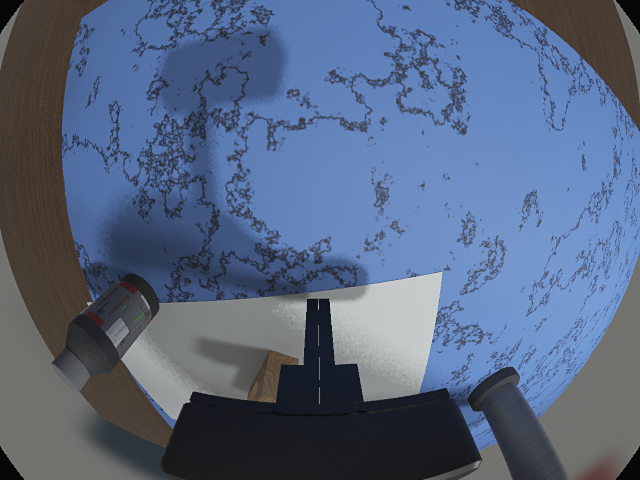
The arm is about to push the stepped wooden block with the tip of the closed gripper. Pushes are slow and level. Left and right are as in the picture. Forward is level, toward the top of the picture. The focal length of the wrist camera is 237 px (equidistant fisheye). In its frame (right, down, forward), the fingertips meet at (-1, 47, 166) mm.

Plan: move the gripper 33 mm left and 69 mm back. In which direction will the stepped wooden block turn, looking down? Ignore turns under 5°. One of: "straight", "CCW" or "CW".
straight
